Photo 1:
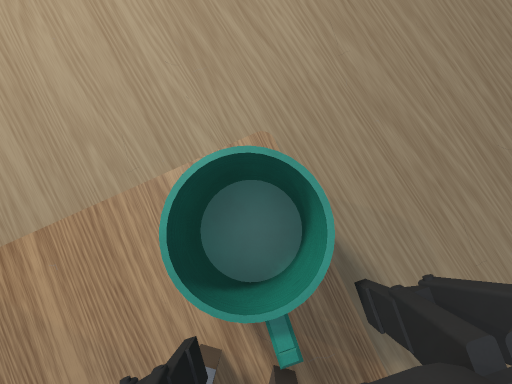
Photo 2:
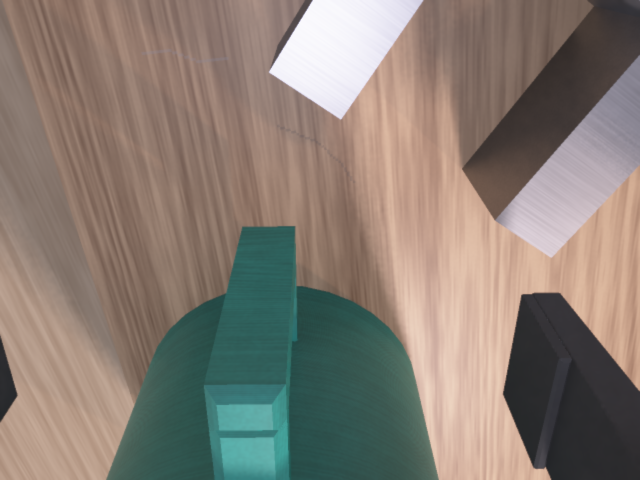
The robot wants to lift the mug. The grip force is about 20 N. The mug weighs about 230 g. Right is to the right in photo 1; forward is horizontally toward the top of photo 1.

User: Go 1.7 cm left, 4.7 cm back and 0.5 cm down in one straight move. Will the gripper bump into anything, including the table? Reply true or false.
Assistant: false
